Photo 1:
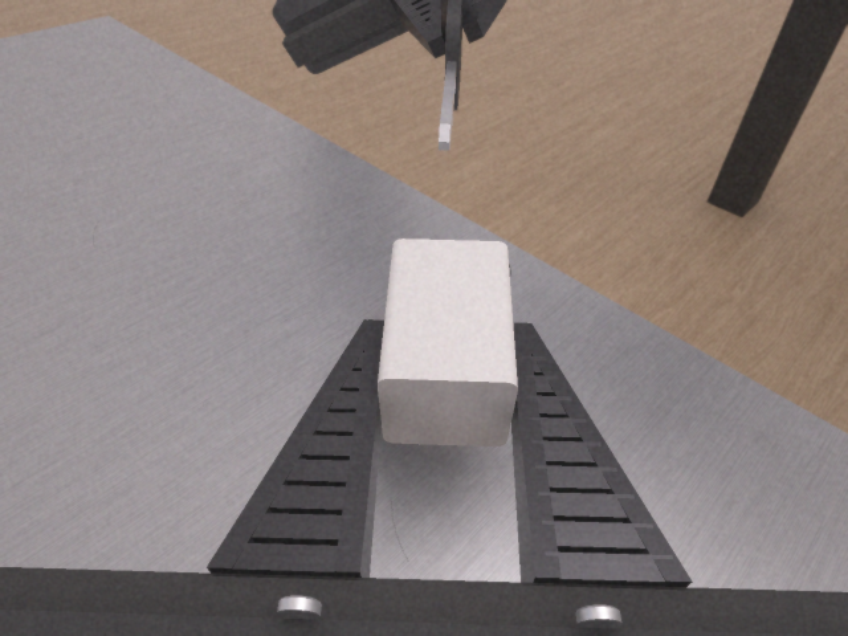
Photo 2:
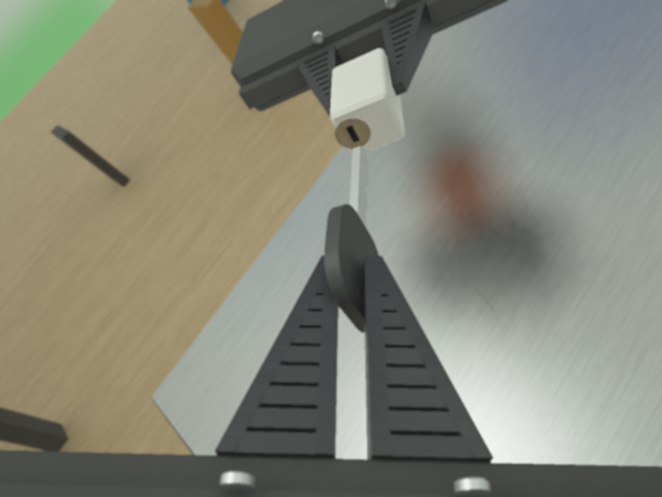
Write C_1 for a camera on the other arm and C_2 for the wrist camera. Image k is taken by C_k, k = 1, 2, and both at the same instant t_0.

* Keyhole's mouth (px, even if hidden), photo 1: (478, 273)
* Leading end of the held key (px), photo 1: (444, 146)
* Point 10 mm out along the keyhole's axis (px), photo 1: (477, 239)
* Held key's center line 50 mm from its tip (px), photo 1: (455, 39)
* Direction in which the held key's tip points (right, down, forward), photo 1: [-0.08, 0.76, -0.65]
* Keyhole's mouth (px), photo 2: (352, 134)
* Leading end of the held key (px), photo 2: (361, 150)
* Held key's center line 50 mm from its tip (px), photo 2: (356, 288)
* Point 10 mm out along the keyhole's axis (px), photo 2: (352, 151)
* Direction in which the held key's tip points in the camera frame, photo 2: [0.06, -0.76, 0.64]
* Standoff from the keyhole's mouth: 2.70 cm
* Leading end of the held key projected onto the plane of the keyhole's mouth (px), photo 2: (360, 100)
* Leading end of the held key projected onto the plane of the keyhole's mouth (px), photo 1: (441, 230)

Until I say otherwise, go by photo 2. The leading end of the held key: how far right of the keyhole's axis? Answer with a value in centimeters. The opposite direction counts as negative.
0.27

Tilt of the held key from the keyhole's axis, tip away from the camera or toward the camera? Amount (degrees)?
Toward, 1°

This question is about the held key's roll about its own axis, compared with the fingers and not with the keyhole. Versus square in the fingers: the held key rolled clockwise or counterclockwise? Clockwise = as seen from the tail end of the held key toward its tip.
Counterclockwise

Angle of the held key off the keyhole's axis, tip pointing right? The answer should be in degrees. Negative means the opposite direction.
2

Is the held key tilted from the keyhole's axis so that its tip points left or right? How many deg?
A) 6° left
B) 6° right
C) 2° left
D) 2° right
D

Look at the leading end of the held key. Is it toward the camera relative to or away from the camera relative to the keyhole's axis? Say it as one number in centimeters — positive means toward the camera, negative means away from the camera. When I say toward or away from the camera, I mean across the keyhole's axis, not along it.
1.32

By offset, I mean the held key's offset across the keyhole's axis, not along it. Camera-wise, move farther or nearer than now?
Farther
